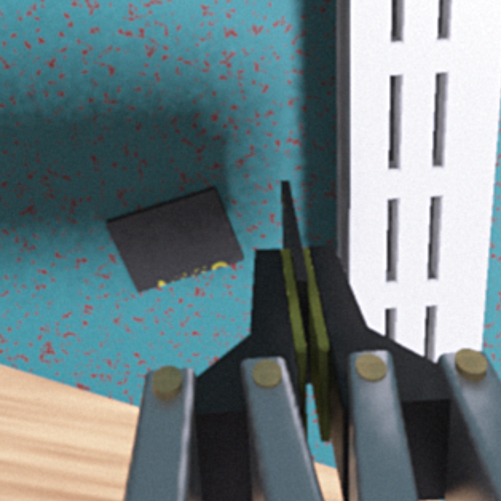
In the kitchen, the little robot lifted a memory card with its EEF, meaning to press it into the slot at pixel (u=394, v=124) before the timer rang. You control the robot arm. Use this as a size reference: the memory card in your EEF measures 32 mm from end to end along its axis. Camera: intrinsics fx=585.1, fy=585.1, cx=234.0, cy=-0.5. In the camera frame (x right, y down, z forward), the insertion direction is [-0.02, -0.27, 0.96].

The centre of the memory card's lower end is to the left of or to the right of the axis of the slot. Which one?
Left

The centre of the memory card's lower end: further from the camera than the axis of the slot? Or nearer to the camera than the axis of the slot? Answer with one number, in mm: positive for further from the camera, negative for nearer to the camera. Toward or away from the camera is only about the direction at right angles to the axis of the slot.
+14

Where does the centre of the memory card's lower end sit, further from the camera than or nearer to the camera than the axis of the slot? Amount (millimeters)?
14 mm further

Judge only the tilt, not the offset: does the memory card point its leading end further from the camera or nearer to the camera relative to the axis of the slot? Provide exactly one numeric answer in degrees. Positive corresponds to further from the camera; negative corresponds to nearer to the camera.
0.0

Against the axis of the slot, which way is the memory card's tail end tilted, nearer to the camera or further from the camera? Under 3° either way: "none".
none

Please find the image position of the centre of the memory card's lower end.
[286, 224]

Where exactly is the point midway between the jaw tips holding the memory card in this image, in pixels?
[295, 288]

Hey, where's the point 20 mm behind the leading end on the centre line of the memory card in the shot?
[296, 286]

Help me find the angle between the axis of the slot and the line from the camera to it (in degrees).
31.6

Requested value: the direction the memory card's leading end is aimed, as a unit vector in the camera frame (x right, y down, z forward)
[-0.02, -0.27, 0.96]

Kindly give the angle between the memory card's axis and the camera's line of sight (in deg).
36.9

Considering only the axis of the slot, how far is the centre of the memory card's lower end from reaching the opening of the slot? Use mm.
3 mm

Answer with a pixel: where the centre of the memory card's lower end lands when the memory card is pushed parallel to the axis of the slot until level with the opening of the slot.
[284, 215]
